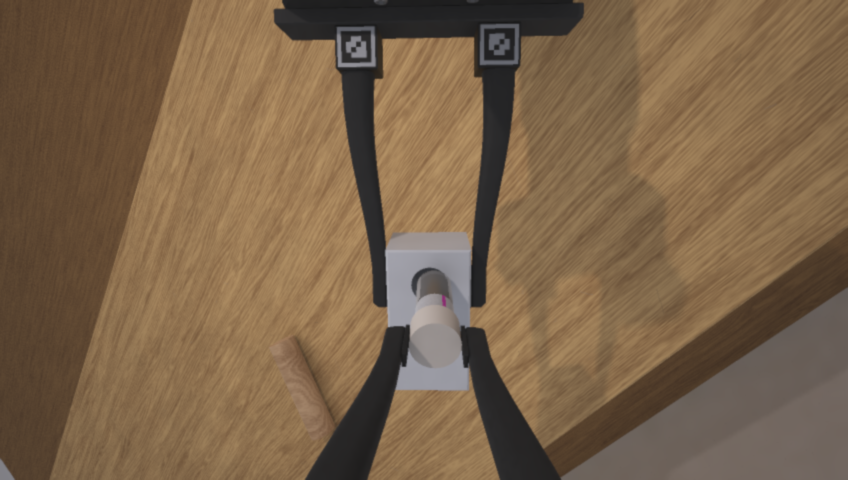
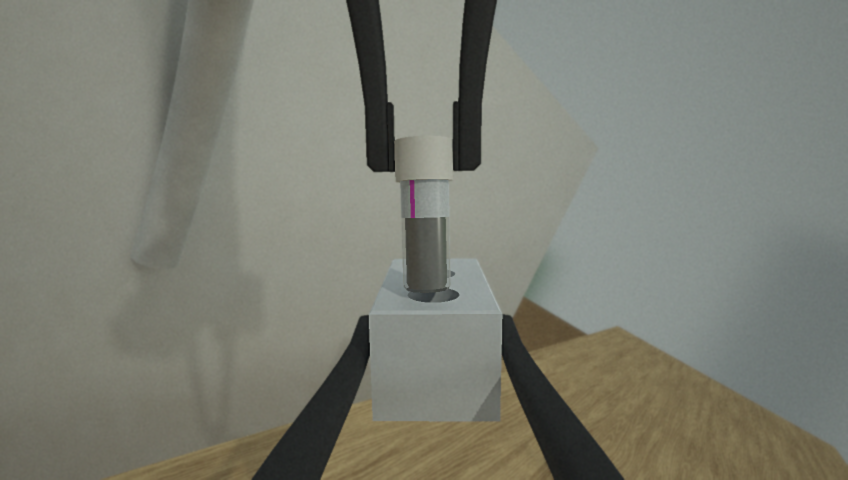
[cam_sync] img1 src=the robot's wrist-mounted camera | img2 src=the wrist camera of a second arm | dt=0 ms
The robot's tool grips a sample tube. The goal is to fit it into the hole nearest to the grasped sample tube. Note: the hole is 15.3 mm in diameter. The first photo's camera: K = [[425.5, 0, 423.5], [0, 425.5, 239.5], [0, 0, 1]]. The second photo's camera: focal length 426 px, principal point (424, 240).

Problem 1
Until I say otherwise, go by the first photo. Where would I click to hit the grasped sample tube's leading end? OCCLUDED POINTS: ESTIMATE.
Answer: (434, 284)
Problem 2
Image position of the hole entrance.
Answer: (429, 285)
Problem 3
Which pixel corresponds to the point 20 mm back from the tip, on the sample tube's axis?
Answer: (434, 309)
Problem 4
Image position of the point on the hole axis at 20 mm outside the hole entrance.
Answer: (428, 304)
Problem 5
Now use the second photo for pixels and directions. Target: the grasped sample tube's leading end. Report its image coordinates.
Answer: (427, 288)
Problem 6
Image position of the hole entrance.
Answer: (433, 294)
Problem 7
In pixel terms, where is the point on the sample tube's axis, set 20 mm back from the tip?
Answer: (425, 220)
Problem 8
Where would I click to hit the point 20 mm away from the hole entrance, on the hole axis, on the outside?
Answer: (432, 227)
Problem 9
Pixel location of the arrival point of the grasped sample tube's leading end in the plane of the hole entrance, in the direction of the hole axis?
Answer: (427, 295)
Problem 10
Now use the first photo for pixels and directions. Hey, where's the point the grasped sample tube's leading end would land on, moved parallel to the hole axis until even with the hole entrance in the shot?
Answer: (434, 283)
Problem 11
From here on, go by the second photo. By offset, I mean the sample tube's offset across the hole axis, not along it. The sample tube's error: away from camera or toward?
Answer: Toward the camera.
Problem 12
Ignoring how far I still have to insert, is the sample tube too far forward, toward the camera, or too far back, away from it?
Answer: It's too far forward.
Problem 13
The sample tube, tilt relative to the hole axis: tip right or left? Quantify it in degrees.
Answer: 1 degree right
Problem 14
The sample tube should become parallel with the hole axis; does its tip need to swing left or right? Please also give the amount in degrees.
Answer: 1 degree left
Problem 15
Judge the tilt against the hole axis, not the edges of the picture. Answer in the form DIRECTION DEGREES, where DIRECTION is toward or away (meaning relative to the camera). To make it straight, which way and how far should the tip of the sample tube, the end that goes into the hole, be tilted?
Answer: away 6
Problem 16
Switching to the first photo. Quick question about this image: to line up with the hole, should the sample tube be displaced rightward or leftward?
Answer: It should be displaced leftward.
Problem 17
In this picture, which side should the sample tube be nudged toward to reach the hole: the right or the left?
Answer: It should be nudged toward the left.
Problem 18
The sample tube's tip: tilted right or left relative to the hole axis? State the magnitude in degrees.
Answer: 1 degree left
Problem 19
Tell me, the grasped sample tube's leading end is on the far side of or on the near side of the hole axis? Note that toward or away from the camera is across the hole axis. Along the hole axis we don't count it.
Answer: near side
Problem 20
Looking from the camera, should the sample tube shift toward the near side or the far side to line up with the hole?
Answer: Far side
